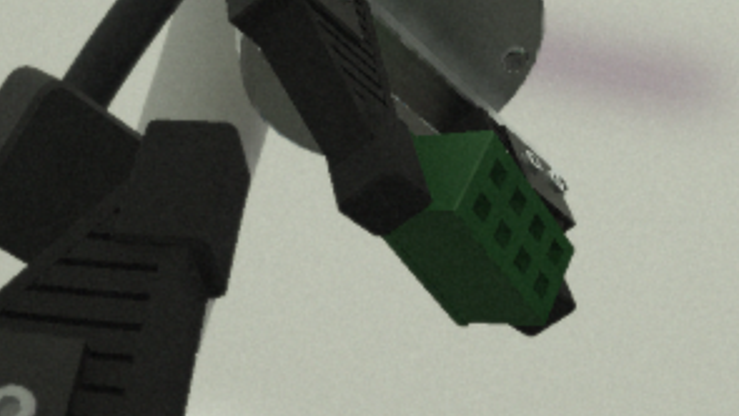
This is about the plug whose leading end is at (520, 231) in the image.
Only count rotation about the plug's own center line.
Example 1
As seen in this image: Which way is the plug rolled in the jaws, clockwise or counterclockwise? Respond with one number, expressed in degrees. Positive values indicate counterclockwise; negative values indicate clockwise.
-14

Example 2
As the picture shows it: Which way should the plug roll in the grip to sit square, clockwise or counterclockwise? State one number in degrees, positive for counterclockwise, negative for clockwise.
14
